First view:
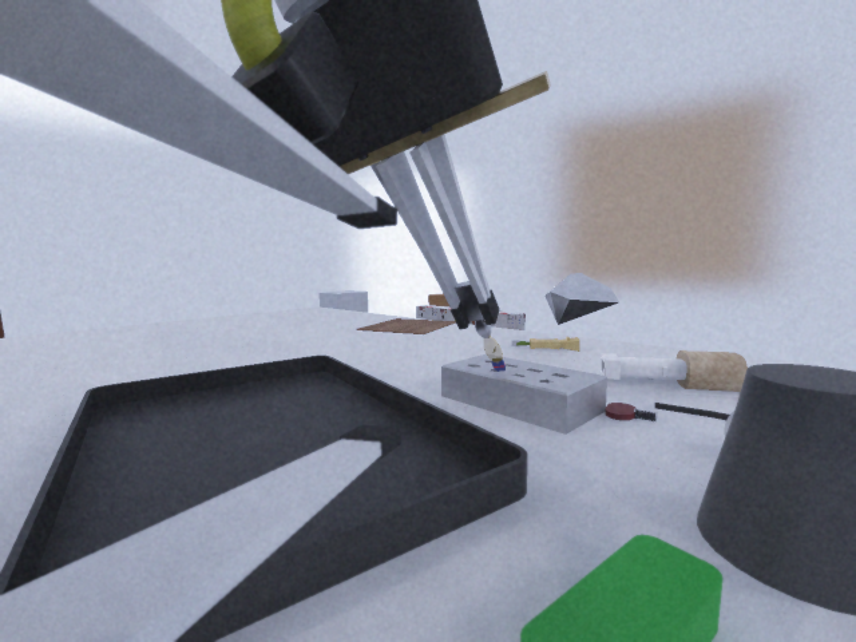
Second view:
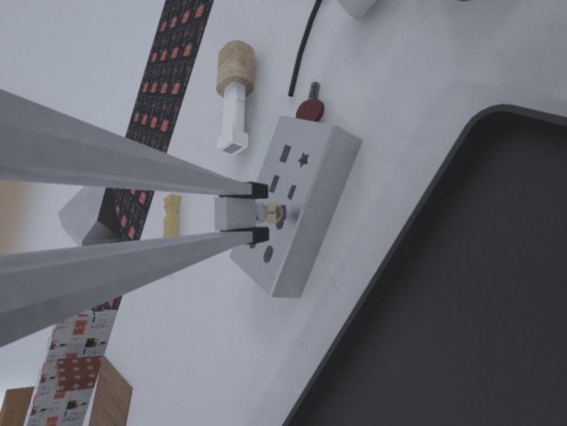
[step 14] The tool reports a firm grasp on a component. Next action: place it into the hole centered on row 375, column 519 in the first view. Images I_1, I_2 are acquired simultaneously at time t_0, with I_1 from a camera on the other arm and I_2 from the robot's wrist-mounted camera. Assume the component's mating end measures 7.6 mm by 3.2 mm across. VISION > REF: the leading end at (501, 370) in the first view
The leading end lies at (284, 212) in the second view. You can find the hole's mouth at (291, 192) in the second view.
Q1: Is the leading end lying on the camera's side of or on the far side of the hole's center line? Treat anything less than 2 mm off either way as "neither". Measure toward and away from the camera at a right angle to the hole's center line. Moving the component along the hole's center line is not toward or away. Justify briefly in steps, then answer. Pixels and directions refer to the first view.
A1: The first view: leading end at (501, 370), hole at (519, 375)
The second view: leading end at (284, 212), hole at (291, 192)
Let g be the gap along the axis, d the offset away from the first view's camera, and s the offset to the right in the first view
s ≈ -10.8 mm
In the first view it looks 3.0 mm out along the axis: 0.96 g + 0.26 d + 0.01 s = 3.0
In the second view it looks 11.3 mm across the axis (down is positive): 0.51 d - 0.86 s = 11.3
Solving: g = 2.2 mm, d = 3.9 mm
So: Far side

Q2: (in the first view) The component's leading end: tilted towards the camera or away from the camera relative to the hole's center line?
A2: Away

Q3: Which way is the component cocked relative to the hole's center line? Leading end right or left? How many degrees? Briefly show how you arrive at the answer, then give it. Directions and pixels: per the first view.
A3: Leading end at (501, 370)
50 mm back along its center line: (474, 307)
If it were straight, that would be at (502, 291)
The difference has a component of 25.9 px left
At about 1.69 px/mm, that's 25.9 / 1.69 = 15.3 mm
Its back end leans asin(15.3 / 50) = 18° that way, so its leading end points right
So: Right, 18°

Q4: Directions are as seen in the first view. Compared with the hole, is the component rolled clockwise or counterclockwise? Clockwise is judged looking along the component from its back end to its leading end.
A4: Counterclockwise
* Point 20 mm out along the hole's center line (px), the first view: (519, 343)
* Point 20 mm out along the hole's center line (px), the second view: (262, 182)
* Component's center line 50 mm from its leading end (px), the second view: (242, 213)
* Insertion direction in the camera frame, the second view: [0.74, 0.19, 0.64]
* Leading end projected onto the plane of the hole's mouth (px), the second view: (287, 213)
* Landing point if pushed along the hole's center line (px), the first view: (501, 373)

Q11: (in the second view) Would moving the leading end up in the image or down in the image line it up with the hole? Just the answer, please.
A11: Up
